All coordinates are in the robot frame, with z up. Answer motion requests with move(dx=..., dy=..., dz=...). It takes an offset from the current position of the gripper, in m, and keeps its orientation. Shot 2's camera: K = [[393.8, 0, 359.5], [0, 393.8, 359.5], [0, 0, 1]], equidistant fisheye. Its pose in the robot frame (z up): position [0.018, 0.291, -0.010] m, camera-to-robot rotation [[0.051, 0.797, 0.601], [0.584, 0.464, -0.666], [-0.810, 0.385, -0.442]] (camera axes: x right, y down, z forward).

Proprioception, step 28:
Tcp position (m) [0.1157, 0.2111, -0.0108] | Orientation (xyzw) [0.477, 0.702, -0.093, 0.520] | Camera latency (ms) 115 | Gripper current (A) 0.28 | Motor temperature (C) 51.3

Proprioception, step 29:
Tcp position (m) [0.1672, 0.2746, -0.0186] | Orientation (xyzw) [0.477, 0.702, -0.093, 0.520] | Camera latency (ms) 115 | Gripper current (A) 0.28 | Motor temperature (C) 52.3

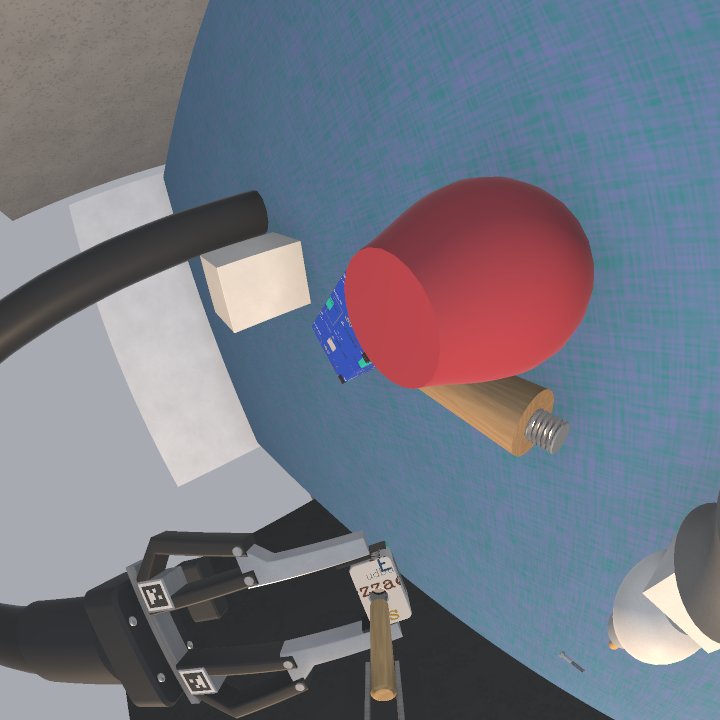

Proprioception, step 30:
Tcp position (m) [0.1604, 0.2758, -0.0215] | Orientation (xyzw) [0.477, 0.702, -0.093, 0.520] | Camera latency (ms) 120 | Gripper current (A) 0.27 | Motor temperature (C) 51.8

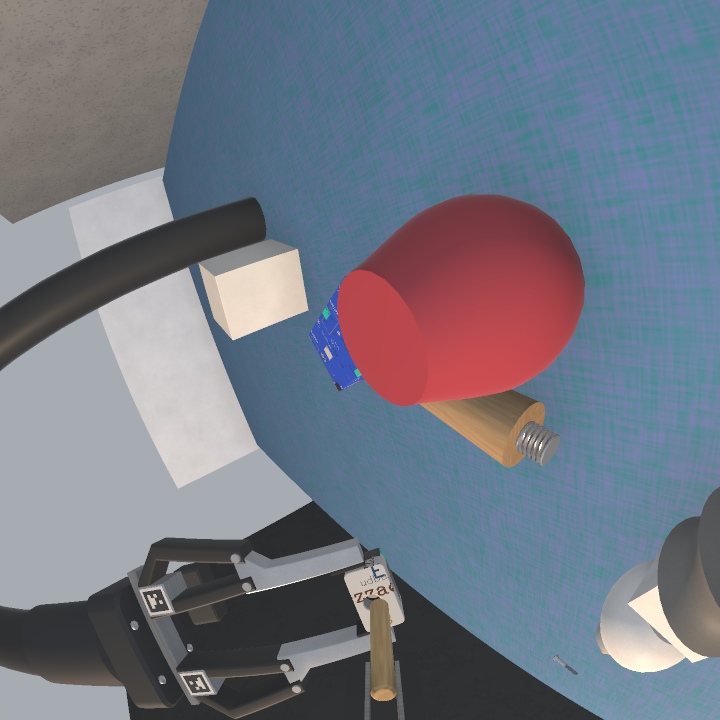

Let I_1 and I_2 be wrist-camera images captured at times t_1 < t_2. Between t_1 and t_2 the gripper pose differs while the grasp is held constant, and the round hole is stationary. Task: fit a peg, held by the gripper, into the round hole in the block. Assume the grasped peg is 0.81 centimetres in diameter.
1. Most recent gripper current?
0.27 A

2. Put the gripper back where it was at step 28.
move(dx=-0.0447, dy=-0.0647, dz=0.0107)
